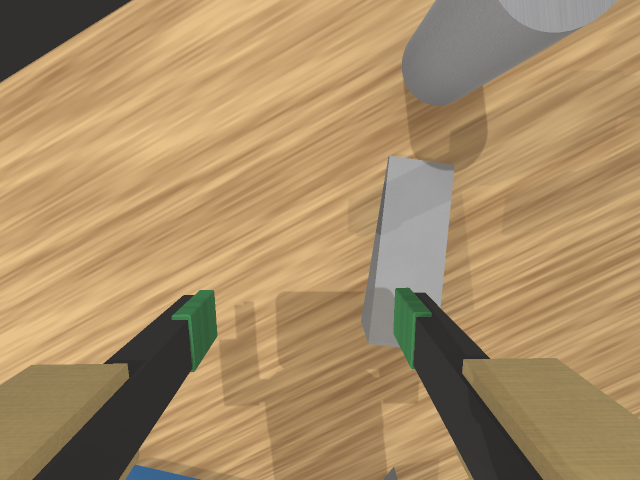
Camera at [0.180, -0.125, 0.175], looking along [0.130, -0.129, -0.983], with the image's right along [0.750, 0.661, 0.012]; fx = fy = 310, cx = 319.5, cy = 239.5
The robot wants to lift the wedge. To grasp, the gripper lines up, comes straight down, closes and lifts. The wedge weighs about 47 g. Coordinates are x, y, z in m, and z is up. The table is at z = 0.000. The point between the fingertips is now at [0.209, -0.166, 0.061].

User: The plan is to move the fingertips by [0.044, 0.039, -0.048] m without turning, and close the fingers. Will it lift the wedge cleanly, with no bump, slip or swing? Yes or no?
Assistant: Yes
